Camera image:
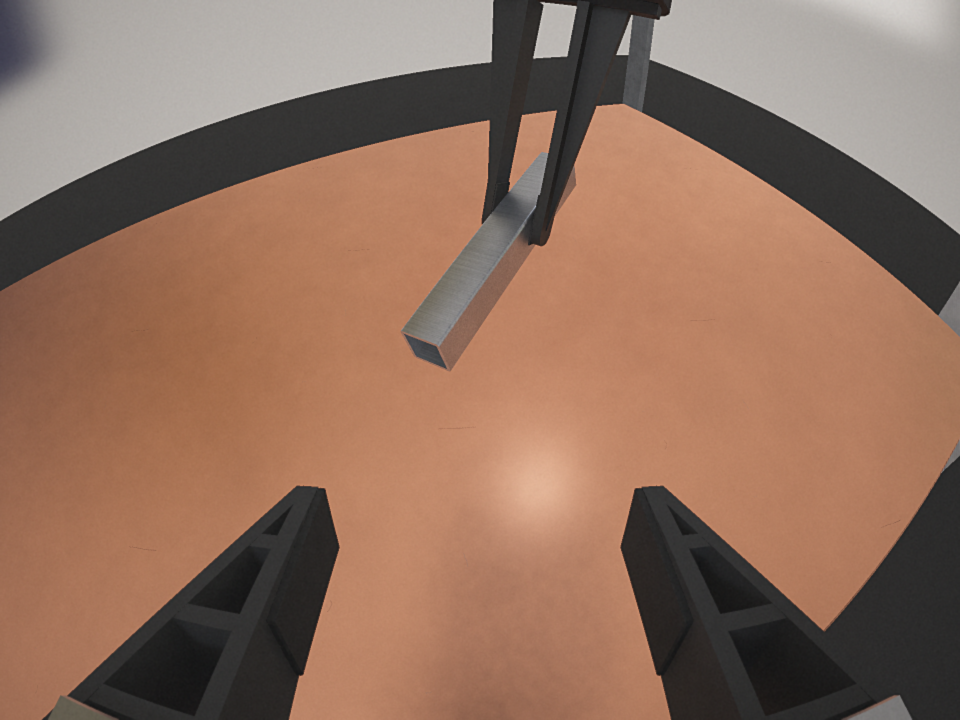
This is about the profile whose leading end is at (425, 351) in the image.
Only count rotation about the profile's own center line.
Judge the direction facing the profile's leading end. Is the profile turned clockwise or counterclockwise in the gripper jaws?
Counterclockwise

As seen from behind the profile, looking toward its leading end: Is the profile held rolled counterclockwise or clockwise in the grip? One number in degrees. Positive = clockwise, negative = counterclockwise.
5
